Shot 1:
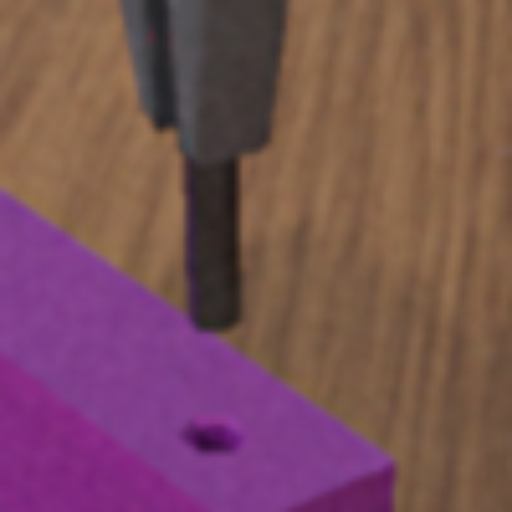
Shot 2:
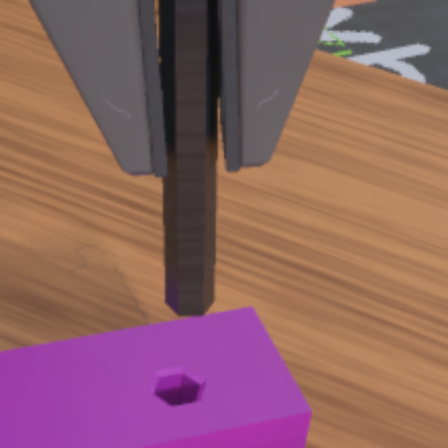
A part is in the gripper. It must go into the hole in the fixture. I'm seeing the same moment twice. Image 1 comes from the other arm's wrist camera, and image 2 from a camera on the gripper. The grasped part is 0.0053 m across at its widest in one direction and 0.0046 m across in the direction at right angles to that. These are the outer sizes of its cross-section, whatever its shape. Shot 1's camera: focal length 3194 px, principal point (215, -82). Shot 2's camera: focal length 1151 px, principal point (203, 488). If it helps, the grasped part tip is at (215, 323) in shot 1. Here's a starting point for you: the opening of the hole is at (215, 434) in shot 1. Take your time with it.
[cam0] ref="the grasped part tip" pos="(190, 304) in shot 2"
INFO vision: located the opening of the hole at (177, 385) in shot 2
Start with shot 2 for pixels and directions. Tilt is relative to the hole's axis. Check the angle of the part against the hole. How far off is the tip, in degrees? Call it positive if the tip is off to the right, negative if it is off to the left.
+4°

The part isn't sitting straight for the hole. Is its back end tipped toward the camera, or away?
Toward

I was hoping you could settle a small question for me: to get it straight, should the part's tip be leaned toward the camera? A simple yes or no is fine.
Yes

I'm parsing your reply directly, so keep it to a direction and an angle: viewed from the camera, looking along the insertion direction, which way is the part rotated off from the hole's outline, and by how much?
clockwise 16°

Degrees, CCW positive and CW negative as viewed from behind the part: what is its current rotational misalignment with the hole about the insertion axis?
-16°
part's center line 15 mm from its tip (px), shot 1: (211, 178)
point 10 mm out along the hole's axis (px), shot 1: (217, 344)
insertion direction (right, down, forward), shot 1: [-0.02, 0.92, 0.40]
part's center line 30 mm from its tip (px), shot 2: (189, 46)
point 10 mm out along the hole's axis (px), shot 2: (182, 320)
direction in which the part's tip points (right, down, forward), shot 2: [-0.01, 0.63, 0.77]
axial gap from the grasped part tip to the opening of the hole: 12.8 mm
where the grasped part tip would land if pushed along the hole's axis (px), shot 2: (183, 389)
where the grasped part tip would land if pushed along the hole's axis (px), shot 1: (212, 439)
